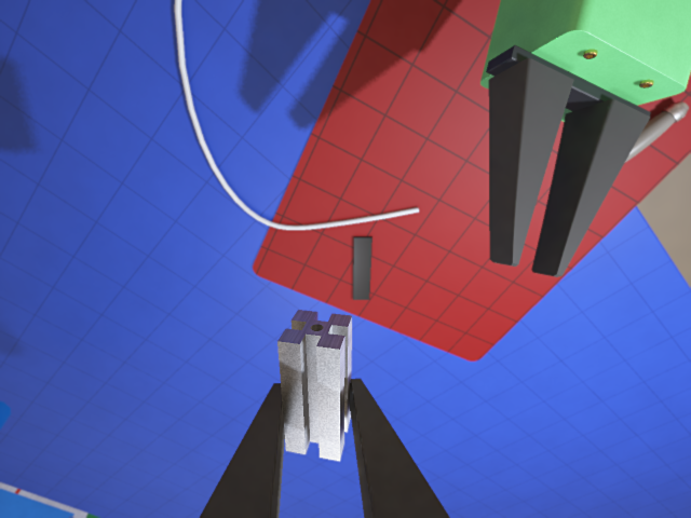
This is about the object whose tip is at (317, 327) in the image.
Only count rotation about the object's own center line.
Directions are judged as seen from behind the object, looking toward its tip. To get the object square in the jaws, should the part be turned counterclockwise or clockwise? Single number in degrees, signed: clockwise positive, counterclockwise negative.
17
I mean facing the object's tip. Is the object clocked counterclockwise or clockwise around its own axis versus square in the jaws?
Clockwise
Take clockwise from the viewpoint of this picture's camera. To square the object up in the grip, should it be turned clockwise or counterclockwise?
Counterclockwise
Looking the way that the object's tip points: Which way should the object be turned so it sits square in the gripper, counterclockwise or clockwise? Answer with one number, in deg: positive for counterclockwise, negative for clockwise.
-17
